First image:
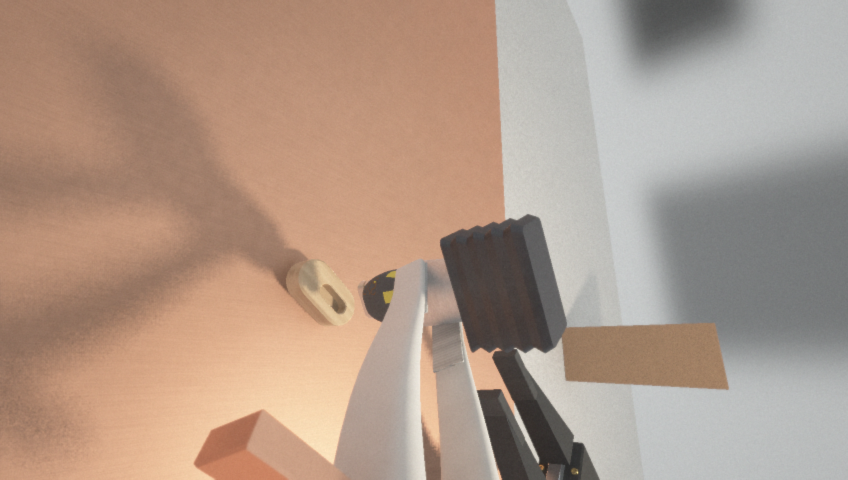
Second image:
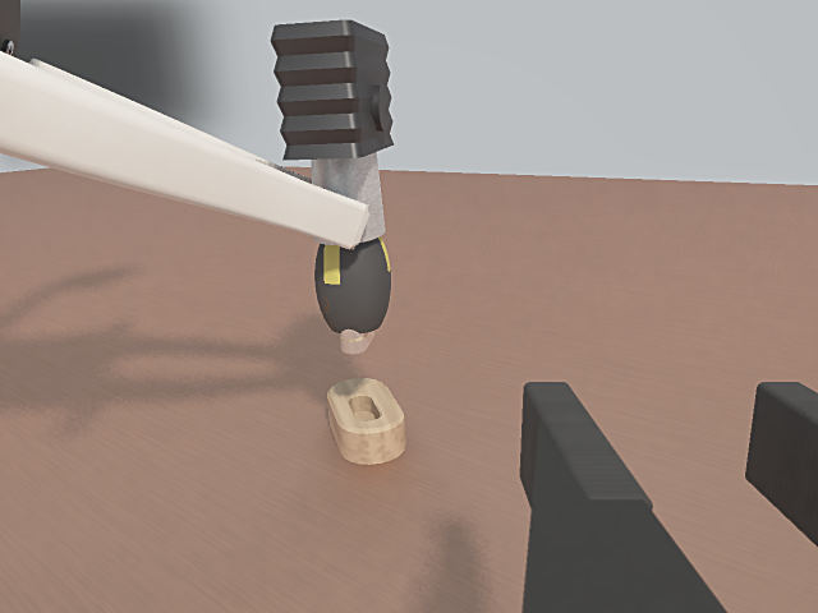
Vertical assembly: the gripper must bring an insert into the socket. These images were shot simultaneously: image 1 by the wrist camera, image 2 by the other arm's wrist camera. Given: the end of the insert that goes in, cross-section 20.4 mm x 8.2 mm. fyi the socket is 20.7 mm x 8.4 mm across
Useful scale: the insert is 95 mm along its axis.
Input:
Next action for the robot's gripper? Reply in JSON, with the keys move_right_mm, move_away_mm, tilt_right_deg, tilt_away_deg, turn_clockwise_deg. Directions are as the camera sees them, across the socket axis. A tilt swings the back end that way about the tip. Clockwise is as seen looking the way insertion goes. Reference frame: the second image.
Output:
{"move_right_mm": 0.2, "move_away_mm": 2.8, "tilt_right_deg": 0, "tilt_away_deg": 0, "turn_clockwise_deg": -26}
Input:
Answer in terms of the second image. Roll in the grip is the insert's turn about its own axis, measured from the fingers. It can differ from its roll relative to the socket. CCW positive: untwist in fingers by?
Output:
+26°
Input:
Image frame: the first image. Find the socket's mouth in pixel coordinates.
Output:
(333, 298)
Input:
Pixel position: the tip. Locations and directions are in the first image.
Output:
(366, 299)
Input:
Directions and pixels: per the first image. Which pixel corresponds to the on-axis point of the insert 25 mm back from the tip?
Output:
(402, 295)
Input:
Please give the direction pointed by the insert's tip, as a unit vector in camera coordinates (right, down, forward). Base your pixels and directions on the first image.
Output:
[-0.79, 0.17, 0.59]
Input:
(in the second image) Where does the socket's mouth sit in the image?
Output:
(364, 406)
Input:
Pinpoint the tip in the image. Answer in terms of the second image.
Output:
(358, 343)
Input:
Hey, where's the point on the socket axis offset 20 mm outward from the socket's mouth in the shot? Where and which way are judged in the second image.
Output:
(360, 353)
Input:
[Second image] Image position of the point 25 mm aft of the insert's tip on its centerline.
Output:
(353, 269)
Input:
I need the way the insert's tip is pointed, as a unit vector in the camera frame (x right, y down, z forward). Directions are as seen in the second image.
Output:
[0.05, 0.95, 0.31]
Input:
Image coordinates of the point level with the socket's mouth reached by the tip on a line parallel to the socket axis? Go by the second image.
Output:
(363, 410)
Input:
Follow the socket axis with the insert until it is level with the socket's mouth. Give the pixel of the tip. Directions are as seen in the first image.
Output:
(335, 303)
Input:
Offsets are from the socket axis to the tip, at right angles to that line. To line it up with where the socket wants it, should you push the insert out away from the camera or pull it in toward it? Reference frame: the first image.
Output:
Pull in
